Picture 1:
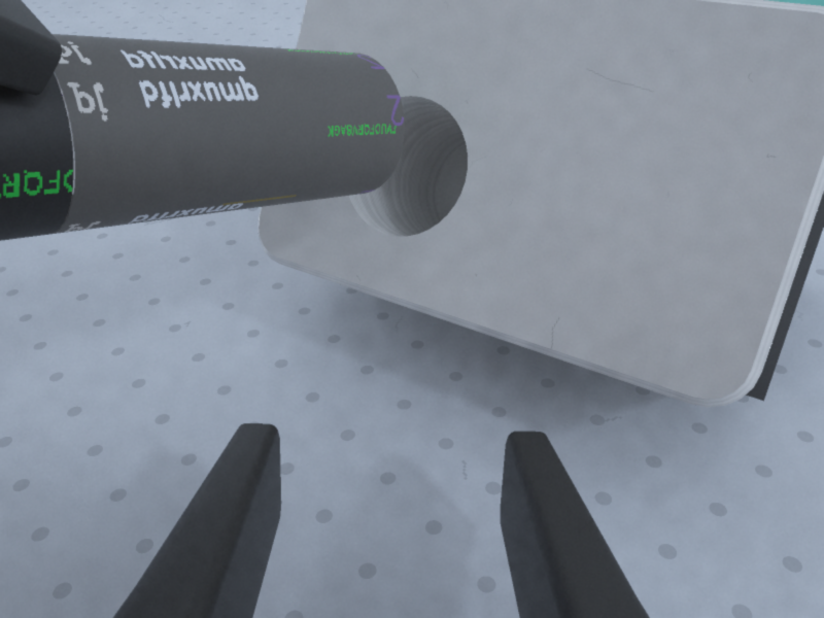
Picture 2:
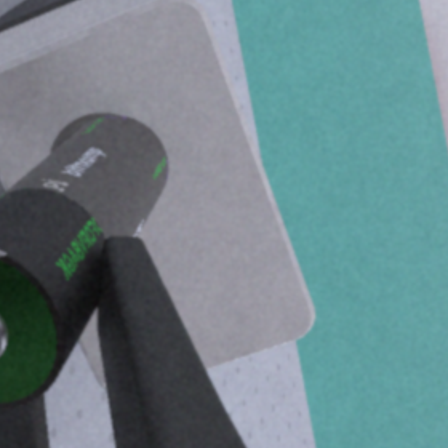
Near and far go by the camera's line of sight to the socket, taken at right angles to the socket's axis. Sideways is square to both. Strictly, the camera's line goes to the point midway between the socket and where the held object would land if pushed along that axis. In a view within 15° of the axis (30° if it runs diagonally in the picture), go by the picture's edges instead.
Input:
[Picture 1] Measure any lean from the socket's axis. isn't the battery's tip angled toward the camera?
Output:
yes

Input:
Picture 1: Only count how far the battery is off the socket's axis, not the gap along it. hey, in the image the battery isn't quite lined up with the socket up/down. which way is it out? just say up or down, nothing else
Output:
up

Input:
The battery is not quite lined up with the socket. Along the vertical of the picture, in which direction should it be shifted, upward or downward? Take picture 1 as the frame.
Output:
Downward

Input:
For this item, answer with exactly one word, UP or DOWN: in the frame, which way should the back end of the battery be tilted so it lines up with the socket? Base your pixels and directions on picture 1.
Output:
UP

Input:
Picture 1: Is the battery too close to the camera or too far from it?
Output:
Too far

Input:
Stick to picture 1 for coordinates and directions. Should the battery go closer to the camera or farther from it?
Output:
Closer

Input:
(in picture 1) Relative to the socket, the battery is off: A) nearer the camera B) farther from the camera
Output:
B
